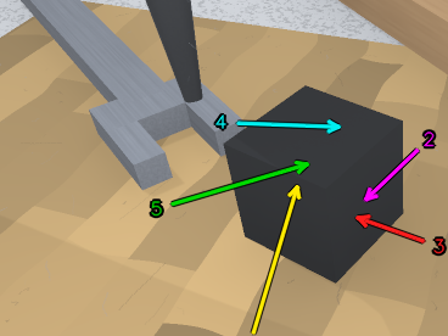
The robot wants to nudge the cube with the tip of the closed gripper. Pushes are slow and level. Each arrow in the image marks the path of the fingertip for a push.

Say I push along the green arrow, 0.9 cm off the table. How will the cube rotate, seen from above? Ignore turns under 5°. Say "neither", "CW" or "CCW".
CW
